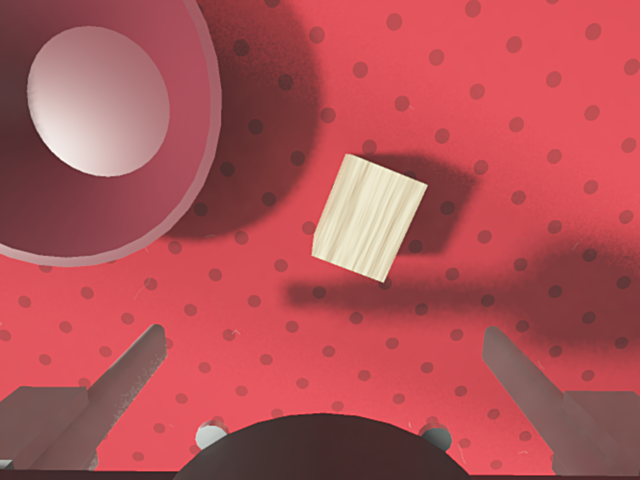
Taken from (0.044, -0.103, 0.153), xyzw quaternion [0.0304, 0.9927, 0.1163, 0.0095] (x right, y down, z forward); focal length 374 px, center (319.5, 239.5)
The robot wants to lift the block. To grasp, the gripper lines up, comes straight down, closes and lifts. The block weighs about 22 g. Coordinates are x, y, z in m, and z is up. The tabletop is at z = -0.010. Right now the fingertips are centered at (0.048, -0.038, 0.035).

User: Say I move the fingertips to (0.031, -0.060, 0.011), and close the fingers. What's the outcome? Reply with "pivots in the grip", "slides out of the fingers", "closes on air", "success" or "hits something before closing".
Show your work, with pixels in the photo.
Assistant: Open fingertips: (226, 260) and (502, 261)
Their height above the table: 0.021 m
Way in: clear.
The fingers overlap it by 0.014 m from their tips.
They meet a corner or a slope.
That's too steep for friction to hold.
Answer: slides out of the fingers
